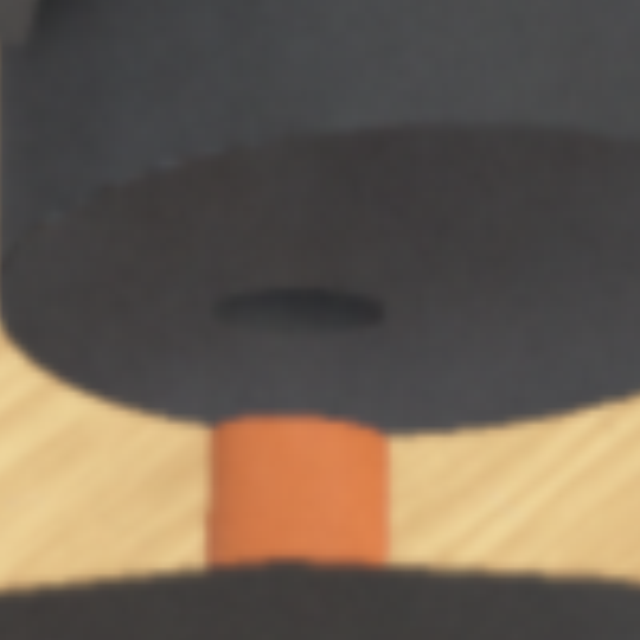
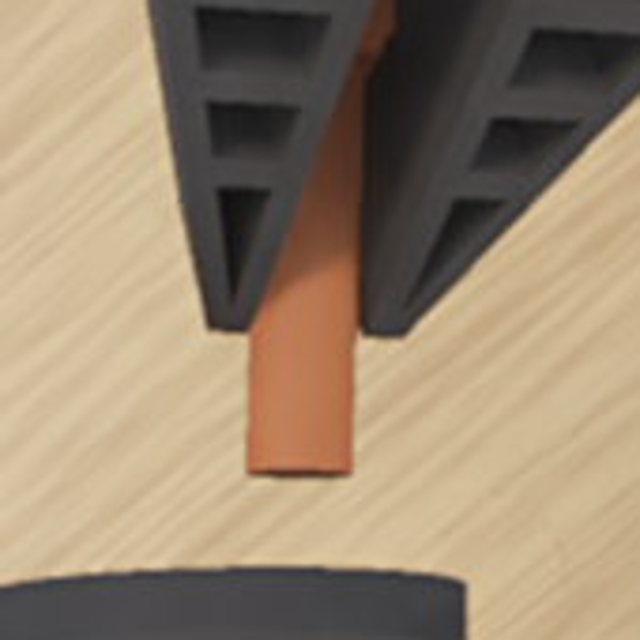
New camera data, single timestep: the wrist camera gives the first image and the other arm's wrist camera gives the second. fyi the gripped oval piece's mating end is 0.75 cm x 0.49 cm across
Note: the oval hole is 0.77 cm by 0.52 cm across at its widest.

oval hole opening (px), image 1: (299, 312)
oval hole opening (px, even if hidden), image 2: (274, 592)
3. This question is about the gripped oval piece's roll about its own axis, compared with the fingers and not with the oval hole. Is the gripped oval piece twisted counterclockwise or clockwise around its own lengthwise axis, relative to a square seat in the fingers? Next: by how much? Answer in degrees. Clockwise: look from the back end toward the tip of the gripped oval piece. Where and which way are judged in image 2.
14° clockwise
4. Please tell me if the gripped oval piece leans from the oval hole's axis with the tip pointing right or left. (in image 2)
left
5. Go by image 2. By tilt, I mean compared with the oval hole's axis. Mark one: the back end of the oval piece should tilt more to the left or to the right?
left
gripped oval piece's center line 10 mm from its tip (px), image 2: (302, 329)
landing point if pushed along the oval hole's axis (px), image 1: (293, 264)
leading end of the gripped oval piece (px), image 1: (298, 440)
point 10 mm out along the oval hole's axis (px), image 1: (306, 535)
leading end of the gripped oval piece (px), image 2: (298, 474)
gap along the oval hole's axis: 8 mm
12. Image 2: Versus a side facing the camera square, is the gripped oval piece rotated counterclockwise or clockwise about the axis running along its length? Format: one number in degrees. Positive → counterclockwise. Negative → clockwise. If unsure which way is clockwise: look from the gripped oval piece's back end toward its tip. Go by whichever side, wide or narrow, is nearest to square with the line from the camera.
+2
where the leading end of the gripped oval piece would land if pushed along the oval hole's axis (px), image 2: (300, 585)
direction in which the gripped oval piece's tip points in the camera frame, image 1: [0.03, -0.97, 0.24]
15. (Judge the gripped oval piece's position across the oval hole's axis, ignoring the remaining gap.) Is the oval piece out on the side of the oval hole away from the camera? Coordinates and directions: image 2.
No
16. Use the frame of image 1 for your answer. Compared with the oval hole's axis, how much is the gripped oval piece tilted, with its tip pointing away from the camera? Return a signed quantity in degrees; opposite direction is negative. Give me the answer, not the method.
0
